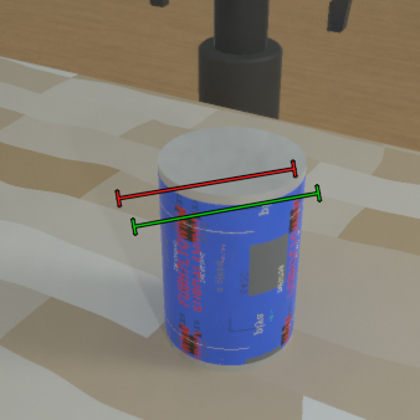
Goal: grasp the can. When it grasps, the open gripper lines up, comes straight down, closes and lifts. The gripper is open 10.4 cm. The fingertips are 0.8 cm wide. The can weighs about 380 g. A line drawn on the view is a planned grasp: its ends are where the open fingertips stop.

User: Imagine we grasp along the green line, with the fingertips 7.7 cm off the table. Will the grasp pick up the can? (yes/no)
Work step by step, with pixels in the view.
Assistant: Open fingertips: (134, 226) and (318, 193)
Way in: clear.
The fingers overlap it by 3.3 cm from their tips.
Width at the pads: 7.3 cm
Once gripped, the pads press on it about 5° from head-on.
Weight: about 380 g
Center of mass: (230, 249), 0.6 cm horizontally from the middle of where it's gripped
The pads can hold that.
Answer: yes
